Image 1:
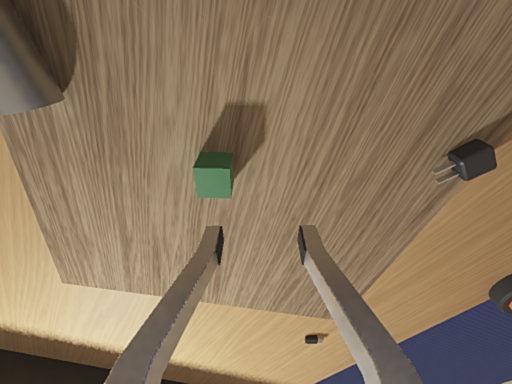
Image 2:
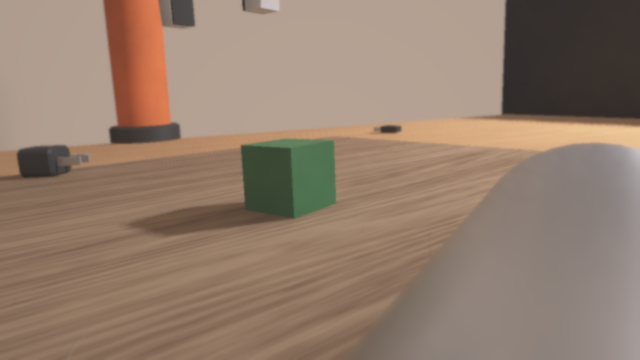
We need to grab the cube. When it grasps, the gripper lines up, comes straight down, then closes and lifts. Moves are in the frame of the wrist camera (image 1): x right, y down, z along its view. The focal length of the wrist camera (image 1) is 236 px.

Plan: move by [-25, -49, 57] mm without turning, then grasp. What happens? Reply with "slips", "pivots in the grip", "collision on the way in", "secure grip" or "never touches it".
collision on the way in

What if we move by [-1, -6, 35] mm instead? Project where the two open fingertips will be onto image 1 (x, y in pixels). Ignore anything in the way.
[228, 218] and [289, 217]

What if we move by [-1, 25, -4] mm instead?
[221, 273] and [298, 272]
